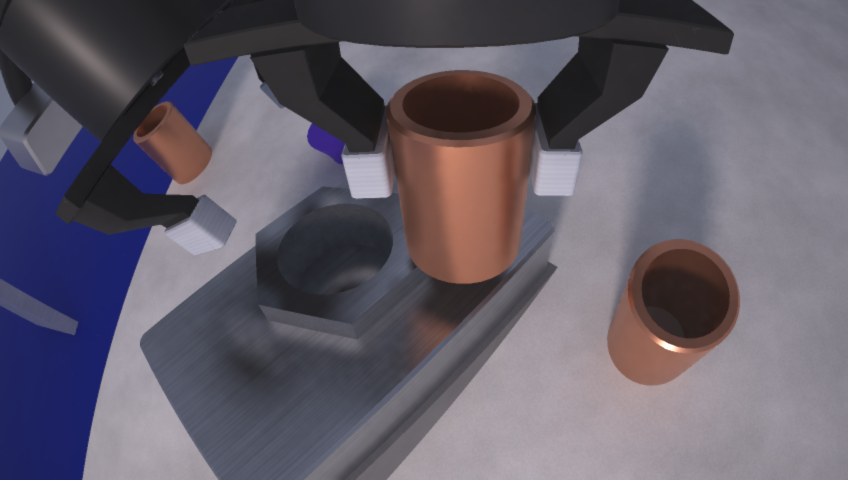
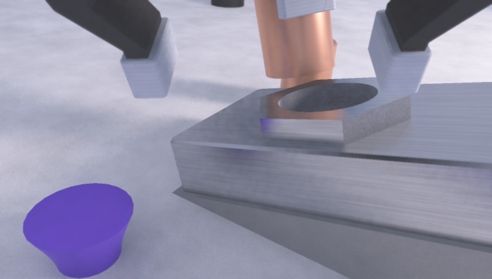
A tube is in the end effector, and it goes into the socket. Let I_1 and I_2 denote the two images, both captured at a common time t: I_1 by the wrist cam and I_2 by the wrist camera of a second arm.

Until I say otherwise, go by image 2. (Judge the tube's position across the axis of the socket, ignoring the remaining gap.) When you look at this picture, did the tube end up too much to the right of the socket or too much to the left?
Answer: left

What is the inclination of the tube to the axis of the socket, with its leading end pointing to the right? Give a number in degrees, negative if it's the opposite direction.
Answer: 0

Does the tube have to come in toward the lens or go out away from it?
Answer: in

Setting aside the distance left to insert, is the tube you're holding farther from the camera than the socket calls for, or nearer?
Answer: Farther
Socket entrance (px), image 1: (333, 245)
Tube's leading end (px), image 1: (463, 237)
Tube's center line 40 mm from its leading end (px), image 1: (461, 132)
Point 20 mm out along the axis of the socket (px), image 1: (319, 202)
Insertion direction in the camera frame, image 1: [0.06, 0.65, 0.75]
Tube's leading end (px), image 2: (299, 69)
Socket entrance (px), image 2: (326, 95)
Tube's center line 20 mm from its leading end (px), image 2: (295, 30)
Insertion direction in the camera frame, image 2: [0.18, 0.92, 0.35]
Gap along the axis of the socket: 4.4 mm
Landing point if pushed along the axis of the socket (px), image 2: (300, 77)
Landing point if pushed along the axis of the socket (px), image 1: (463, 246)

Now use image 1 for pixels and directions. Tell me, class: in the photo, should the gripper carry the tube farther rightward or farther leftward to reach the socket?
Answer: It should carry it farther leftward.

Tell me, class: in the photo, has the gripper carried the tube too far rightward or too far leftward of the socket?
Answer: It has carried it too far rightward.
